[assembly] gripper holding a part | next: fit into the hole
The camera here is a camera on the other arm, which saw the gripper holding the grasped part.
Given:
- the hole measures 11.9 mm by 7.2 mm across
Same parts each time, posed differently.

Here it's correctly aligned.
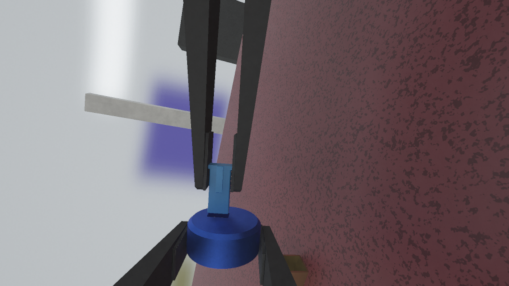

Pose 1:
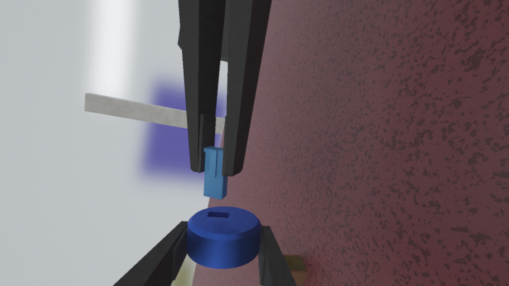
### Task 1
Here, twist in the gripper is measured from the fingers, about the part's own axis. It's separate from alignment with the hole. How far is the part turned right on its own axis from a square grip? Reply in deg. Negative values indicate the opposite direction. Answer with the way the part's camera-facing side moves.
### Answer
-1
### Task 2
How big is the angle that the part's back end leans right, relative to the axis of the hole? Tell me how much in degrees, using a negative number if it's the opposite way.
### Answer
0

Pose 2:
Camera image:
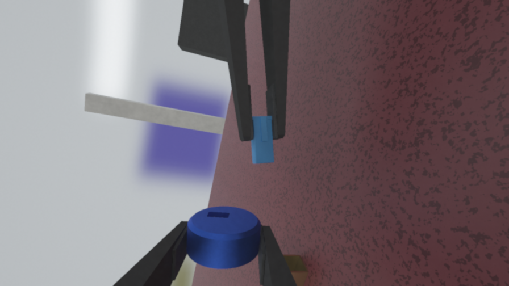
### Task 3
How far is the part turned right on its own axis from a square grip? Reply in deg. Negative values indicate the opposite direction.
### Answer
8
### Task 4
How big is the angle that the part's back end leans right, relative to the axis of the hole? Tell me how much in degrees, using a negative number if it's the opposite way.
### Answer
-7

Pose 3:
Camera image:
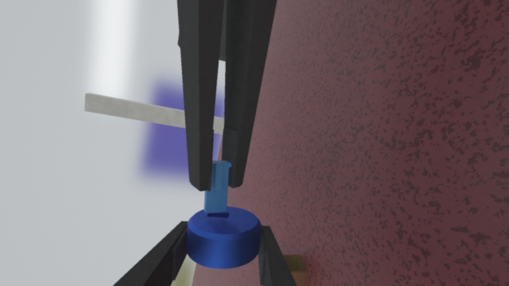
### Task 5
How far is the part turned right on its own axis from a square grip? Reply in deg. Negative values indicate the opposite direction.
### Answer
-15
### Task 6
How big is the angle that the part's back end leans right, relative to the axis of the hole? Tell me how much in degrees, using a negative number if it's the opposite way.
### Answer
0

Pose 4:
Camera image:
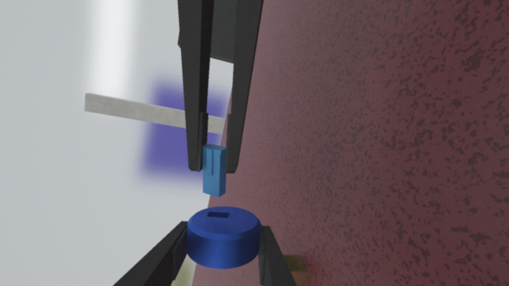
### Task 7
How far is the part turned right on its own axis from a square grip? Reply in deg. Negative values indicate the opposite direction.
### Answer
-27
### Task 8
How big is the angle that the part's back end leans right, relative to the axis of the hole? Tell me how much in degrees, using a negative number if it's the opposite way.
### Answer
-2

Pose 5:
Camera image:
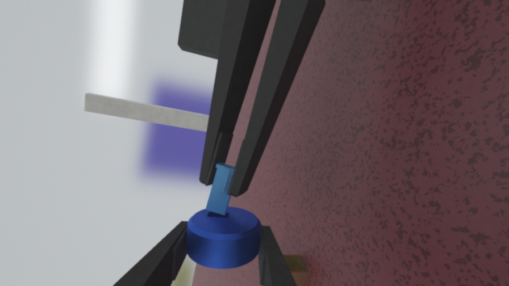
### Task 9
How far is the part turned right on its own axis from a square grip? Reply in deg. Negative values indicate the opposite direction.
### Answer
16
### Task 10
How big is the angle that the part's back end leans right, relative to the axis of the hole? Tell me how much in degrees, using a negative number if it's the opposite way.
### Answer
13

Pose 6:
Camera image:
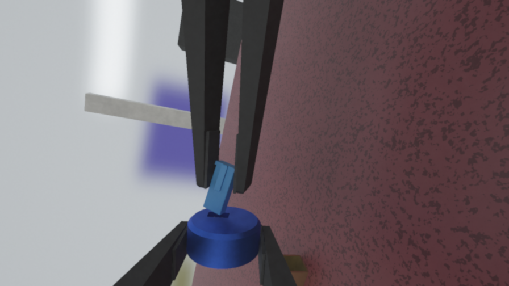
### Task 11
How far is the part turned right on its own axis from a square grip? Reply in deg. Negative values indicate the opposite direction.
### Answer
-7
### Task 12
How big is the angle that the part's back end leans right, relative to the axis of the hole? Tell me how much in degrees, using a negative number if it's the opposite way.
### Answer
14
